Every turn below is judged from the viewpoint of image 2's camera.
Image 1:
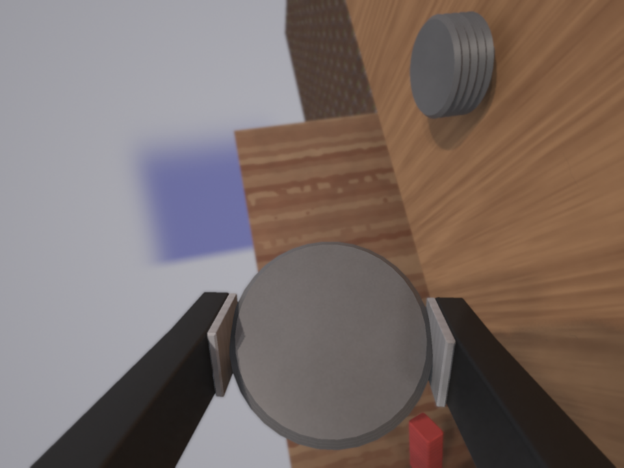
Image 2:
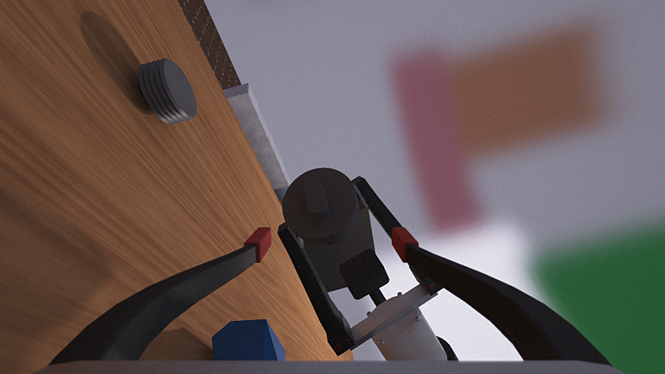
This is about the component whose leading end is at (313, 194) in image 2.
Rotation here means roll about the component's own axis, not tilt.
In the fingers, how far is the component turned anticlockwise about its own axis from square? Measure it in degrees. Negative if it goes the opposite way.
-15.3
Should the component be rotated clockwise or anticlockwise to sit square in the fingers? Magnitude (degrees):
15.3 degrees anticlockwise
